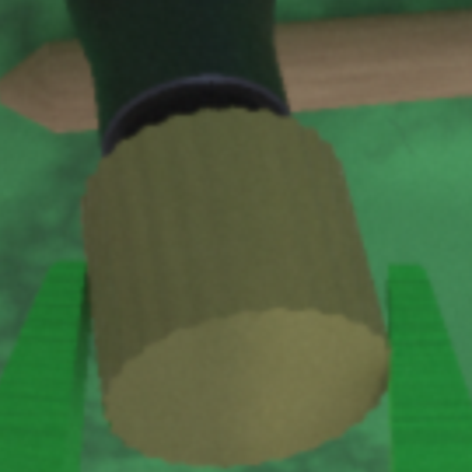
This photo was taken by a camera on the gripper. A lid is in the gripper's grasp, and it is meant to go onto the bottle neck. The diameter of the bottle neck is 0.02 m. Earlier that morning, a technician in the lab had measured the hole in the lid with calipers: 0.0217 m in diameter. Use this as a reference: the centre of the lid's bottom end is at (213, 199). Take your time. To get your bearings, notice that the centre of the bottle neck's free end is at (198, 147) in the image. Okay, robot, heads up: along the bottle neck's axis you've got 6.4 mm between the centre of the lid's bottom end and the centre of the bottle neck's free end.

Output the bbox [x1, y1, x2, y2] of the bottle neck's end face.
[101, 79, 294, 209]
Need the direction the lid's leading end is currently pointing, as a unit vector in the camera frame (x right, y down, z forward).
[-0.20, -0.70, 0.68]
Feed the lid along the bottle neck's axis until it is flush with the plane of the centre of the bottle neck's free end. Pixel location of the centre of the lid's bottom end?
(204, 152)
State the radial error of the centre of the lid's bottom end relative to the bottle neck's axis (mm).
1 mm
